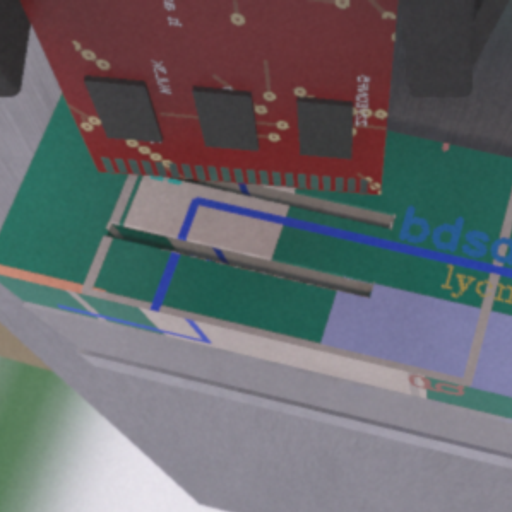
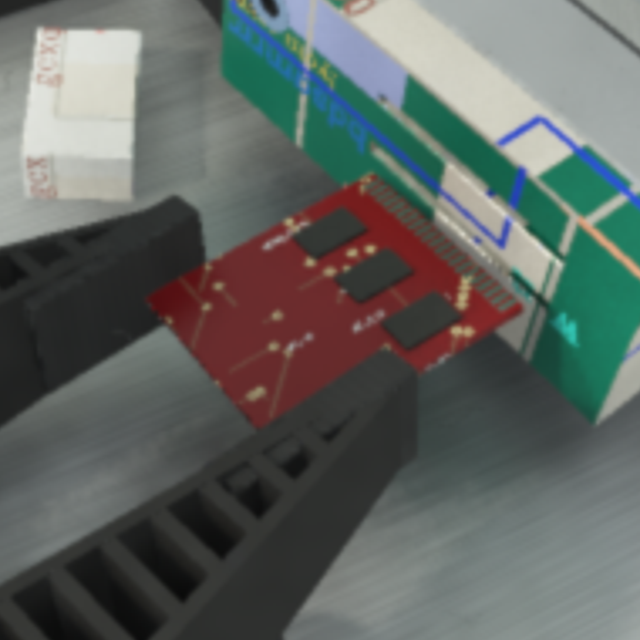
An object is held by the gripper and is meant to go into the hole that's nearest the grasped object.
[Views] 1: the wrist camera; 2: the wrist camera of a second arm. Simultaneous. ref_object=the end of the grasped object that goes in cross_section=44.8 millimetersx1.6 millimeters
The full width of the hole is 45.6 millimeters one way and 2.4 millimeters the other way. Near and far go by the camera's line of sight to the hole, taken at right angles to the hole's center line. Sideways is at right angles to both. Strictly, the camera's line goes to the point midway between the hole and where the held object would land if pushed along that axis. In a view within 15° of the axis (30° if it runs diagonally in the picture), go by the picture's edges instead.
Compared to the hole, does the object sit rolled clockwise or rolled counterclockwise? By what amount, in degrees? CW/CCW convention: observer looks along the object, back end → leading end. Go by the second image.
Counterclockwise, 14.1°
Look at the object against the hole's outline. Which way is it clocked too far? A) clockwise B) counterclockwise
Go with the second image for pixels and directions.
B
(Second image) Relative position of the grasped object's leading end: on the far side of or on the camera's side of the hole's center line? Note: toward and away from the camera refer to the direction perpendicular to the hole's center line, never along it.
Camera's side
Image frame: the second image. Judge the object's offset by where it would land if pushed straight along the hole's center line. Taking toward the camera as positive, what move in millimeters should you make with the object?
-1.8 mm
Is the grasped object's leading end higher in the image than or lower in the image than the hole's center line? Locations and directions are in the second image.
Lower
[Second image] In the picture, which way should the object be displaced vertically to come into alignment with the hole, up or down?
Up
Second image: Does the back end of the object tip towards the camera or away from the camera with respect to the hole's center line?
Away
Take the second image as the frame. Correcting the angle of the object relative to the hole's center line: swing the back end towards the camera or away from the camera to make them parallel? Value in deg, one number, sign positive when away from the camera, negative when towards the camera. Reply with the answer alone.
-8.5
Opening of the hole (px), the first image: (262, 191)
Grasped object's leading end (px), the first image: (243, 180)
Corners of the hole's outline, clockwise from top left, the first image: (137, 156), (393, 215), (389, 227), (132, 168)
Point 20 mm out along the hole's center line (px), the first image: (229, 116)
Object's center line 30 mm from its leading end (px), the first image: (217, 34)
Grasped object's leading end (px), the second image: (445, 238)
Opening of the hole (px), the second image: (457, 224)
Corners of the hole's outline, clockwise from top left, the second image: (372, 143), (548, 303), (545, 311), (371, 151)
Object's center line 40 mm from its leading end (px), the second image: (255, 346)
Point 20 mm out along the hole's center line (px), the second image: (374, 278)
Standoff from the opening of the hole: 4.7 mm
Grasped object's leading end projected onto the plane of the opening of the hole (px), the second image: (464, 225)
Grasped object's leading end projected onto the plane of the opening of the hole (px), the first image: (250, 195)
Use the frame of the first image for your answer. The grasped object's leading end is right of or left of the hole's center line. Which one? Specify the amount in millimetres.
Left, 2.1 mm
